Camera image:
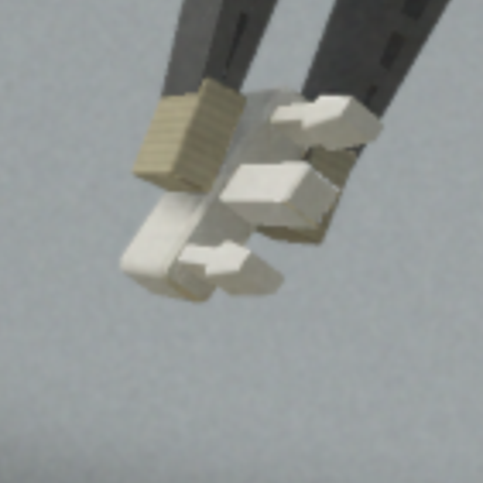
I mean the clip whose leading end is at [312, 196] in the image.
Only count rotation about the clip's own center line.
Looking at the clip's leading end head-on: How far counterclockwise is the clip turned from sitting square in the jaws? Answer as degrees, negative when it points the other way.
-12.2

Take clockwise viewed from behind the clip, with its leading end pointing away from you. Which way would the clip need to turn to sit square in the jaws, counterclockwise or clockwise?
Clockwise

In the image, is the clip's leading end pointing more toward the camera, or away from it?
Toward

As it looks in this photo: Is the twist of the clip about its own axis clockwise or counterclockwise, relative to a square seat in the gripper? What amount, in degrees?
Clockwise, 12.2 degrees

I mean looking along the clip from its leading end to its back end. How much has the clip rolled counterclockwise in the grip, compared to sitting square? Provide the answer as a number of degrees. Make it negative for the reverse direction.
-12.2
